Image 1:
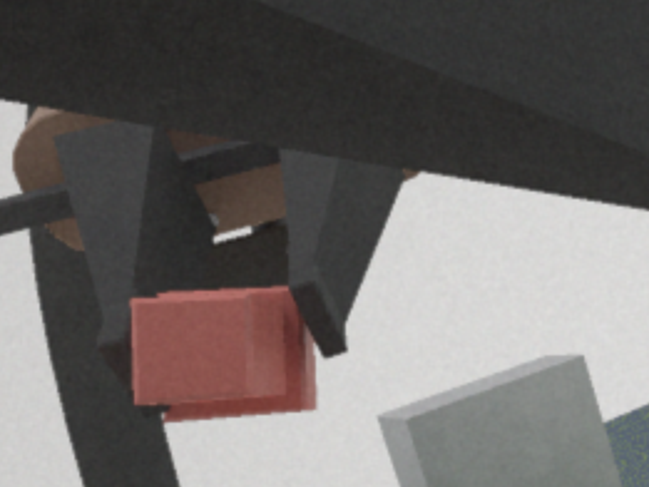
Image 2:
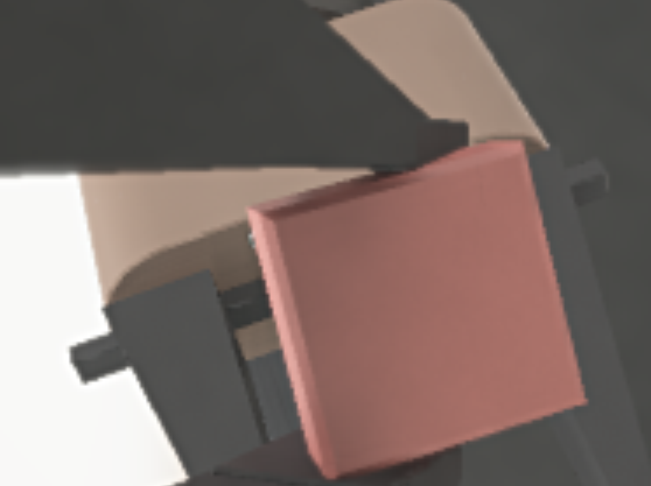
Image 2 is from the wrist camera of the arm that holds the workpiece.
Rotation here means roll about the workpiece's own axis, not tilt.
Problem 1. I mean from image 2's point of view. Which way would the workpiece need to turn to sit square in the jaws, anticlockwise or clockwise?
clockwise
